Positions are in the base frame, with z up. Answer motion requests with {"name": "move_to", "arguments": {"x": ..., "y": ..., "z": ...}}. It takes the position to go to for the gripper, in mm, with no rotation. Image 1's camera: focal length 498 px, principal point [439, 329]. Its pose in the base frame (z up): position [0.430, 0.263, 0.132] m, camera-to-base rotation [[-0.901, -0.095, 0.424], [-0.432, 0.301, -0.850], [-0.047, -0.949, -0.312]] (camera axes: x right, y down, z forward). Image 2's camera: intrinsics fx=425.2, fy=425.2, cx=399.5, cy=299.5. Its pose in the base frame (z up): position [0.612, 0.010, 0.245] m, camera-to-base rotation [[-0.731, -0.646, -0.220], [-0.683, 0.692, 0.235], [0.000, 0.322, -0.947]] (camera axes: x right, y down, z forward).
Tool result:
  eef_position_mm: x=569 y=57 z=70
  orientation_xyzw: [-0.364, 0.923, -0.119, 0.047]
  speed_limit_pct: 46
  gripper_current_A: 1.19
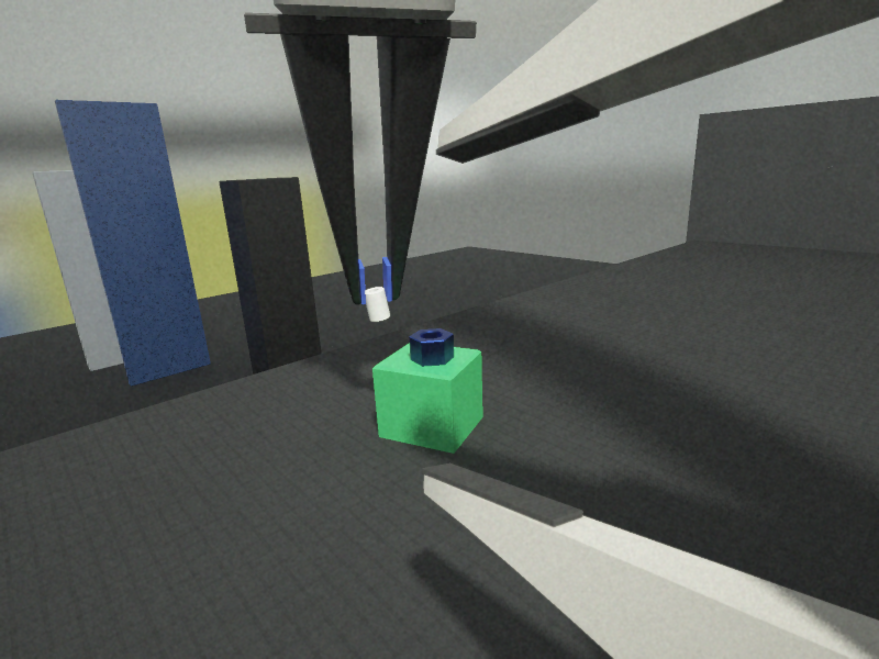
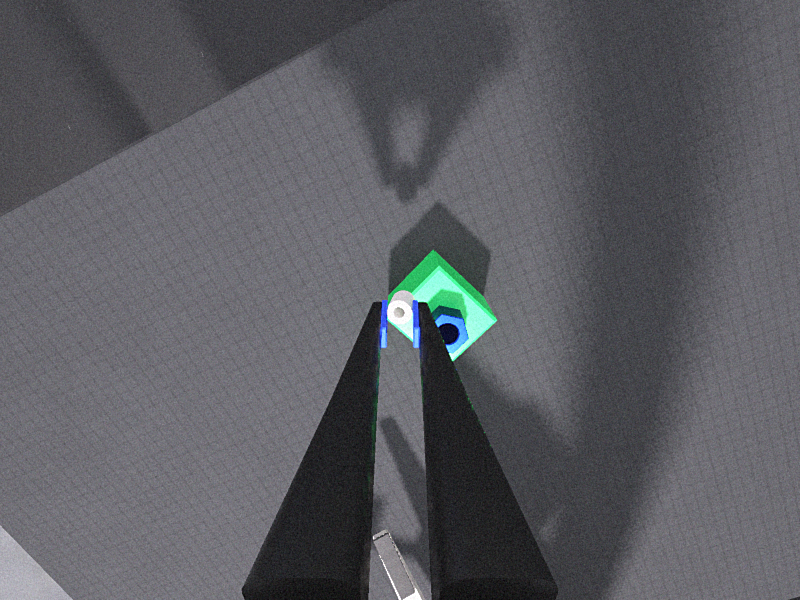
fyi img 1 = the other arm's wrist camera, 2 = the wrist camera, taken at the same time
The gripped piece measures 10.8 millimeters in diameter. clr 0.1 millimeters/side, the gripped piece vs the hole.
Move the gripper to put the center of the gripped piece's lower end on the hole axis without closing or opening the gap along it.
{"name": "move_to", "arguments": {"x": 540, "y": 56, "z": 70}}
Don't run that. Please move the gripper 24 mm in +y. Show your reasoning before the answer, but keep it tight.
Now at x=569 y=57 z=70
Move by x=0 y=24 z=0
x: 569 + 0 = 569
y: 57 + 24 = 81
z: 70 + 0 = 70
Answer: {"name": "move_to", "arguments": {"x": 569, "y": 81, "z": 70}}
